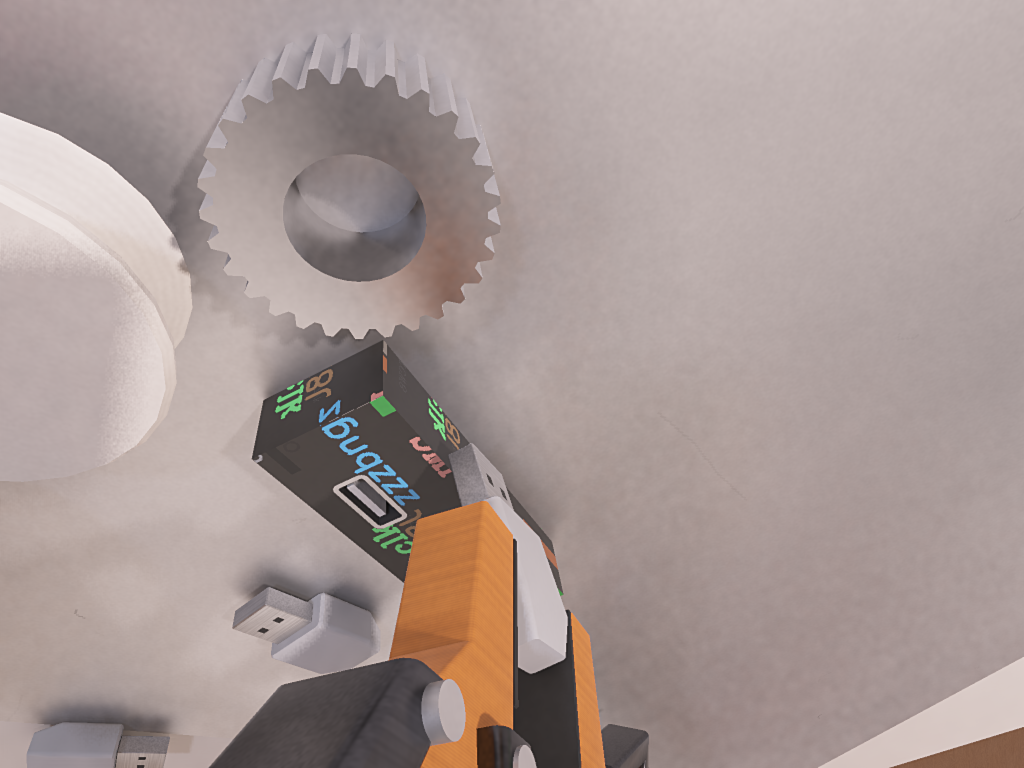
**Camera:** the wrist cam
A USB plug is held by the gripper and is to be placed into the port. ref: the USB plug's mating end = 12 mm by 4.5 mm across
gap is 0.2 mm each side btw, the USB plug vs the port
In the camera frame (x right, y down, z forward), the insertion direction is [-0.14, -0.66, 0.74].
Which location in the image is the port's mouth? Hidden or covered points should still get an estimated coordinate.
(371, 502)

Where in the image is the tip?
(475, 464)

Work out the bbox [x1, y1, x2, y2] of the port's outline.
[337, 477, 403, 526]

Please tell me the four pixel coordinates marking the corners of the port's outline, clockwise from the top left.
(337, 489), (362, 477), (403, 515), (379, 526)

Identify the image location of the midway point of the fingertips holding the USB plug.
(512, 584)

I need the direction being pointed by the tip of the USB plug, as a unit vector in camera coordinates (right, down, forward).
[-0.28, -0.72, 0.64]

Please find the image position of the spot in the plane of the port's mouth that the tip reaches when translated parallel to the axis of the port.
(474, 459)

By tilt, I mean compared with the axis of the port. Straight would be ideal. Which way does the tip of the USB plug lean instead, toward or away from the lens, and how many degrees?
Toward the lens, 6°

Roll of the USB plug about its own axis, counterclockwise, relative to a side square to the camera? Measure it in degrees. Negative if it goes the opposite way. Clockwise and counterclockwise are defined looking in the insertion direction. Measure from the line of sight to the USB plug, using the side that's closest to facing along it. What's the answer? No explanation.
16

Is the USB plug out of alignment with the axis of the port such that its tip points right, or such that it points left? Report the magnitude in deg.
left, 9 deg

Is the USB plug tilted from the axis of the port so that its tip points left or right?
left

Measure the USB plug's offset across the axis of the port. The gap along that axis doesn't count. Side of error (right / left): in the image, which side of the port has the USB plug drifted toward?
Right

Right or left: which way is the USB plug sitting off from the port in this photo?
right

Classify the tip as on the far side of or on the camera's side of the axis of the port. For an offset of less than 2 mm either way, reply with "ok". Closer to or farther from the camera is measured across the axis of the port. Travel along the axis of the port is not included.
camera's side

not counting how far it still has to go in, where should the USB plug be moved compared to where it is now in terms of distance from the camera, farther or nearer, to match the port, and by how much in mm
farther, 9 mm

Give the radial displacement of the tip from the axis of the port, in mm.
20 mm
